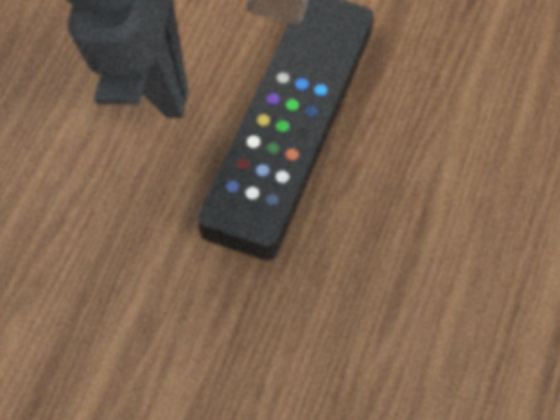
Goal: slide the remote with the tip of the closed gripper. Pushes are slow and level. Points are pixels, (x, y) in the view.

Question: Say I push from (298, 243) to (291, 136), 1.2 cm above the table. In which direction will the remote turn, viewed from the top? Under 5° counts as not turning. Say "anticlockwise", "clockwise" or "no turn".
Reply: clockwise
